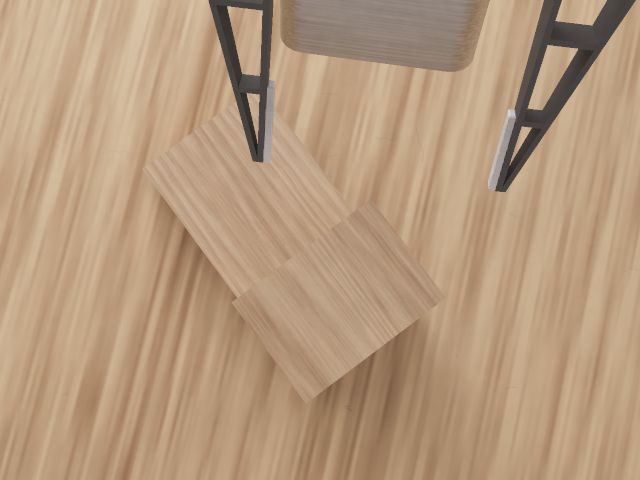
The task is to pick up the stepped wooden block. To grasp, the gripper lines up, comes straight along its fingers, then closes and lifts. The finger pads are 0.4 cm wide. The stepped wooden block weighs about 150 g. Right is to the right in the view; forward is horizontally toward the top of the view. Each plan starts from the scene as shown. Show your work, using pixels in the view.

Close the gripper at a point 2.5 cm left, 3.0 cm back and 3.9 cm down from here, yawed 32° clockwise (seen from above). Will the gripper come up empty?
Open fingertips: (231, 207) and (383, 332)
Their height above the table: 3.1 cm
Way in: a finger hits the stepped wooden block at (427, 285).
Answer: Yes.

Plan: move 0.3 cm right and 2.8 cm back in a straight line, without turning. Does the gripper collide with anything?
Path of the gripper's tip: (379, 172) to (388, 252)
Height above the table: 7.0 cm to 7.0 cm
Nothing is in the way.
Answer: No

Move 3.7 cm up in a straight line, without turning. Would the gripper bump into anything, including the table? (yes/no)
Path of the gripper's tip: (379, 172) to (388, 149)
Height above the table: 7.0 cm to 10.6 cm
Nothing is in the way.
Answer: no
